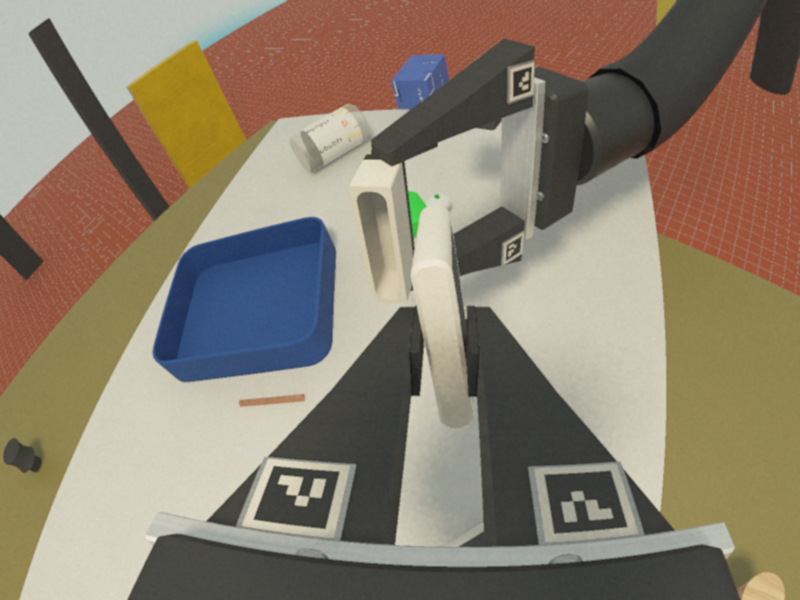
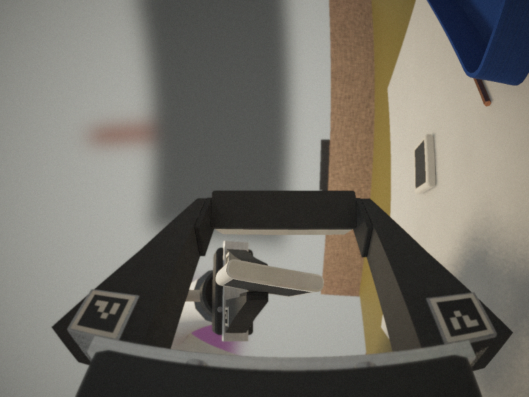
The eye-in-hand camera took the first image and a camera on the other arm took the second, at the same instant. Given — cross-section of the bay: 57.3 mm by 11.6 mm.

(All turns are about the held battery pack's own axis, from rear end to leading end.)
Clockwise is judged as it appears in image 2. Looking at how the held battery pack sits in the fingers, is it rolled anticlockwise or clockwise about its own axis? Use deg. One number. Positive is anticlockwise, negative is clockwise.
-9

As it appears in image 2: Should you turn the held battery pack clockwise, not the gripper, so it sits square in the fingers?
no

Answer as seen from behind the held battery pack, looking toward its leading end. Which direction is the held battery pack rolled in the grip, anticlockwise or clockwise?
anticlockwise

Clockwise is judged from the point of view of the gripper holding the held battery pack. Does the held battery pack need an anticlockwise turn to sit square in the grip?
no
